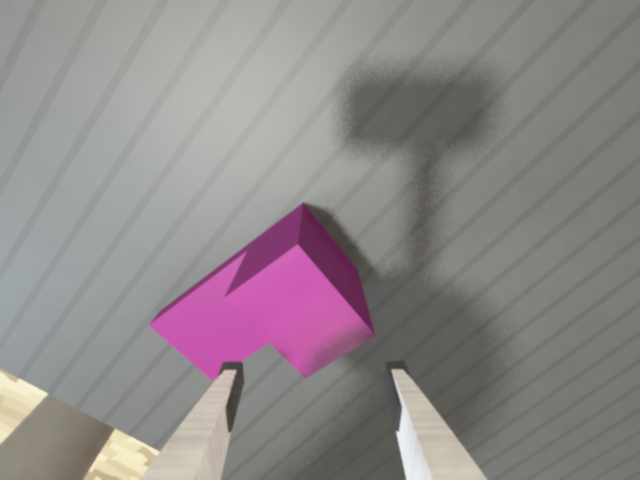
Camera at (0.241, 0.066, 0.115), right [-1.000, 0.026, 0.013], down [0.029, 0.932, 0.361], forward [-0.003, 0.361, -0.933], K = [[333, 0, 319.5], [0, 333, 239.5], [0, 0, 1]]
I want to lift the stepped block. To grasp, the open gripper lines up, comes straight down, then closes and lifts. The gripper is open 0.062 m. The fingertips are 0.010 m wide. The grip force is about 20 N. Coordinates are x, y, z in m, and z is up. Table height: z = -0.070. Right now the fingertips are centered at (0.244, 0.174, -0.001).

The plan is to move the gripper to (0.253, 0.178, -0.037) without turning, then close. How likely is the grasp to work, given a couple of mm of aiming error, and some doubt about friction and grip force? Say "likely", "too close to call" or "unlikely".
unlikely
